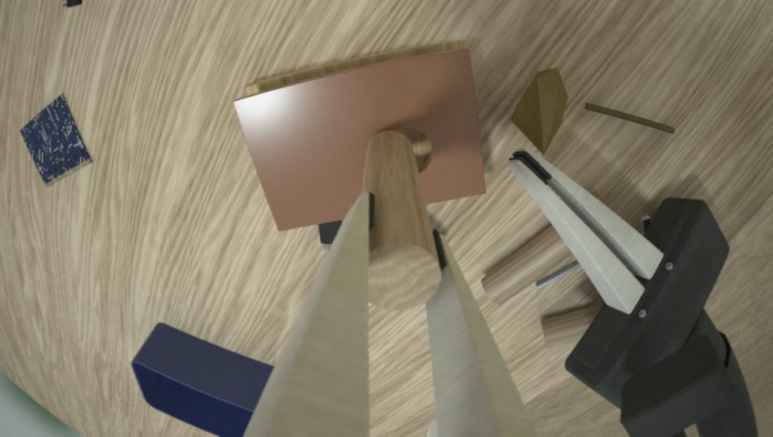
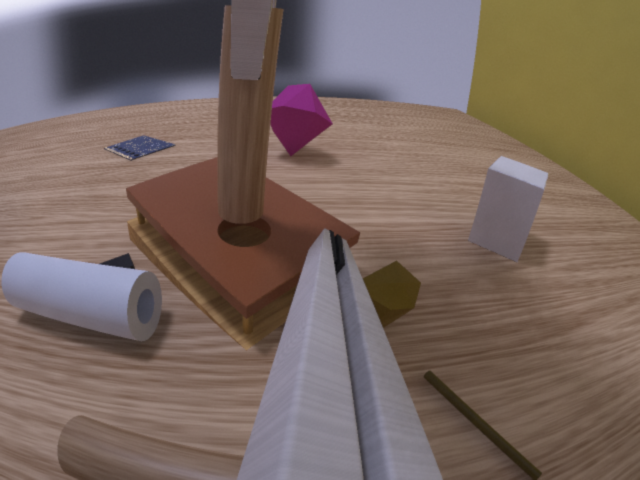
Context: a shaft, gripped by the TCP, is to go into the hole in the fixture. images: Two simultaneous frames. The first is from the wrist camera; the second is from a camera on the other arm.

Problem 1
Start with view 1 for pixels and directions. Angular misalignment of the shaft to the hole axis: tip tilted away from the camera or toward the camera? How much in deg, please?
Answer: 0°
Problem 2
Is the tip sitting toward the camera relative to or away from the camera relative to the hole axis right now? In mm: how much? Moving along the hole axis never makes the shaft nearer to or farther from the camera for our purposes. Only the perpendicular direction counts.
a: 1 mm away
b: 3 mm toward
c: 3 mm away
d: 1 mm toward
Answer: b
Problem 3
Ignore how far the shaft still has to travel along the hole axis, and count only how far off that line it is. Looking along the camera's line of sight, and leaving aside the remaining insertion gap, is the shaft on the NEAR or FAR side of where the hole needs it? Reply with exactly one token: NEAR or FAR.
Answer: NEAR
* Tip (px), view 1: (389, 153)
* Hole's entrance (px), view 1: (405, 152)
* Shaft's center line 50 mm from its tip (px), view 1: (392, 195)
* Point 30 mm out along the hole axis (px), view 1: (409, 175)
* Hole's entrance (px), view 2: (244, 229)
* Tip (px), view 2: (240, 210)
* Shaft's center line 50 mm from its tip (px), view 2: (244, 121)
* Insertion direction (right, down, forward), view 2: [-0.15, 0.79, 0.60]
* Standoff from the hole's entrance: 6 mm
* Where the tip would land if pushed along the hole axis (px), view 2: (240, 219)
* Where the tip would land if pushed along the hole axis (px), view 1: (389, 148)
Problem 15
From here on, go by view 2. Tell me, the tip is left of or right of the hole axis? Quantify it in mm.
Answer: Left, 2 mm
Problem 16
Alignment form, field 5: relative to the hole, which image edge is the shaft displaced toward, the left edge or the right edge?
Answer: Left edge
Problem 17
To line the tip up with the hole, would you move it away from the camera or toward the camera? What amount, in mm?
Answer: Toward, 9 mm
